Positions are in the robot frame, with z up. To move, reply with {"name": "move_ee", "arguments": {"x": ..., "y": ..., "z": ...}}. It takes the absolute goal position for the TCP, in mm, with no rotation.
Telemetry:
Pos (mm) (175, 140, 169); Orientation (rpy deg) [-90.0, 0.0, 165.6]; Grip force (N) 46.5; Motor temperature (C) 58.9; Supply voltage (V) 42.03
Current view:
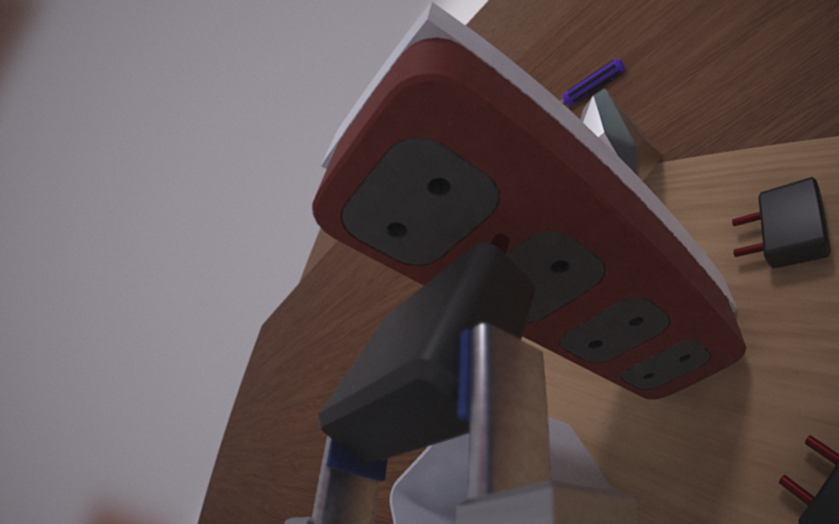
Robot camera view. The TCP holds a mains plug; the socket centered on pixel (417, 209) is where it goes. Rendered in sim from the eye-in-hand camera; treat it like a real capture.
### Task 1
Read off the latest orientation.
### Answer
[-90.0, 0.0, 165.6]
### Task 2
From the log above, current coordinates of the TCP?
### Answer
(175, 140, 169)
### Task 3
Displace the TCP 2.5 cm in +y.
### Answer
{"name": "move_ee", "arguments": {"x": 175, "y": 165, "z": 169}}
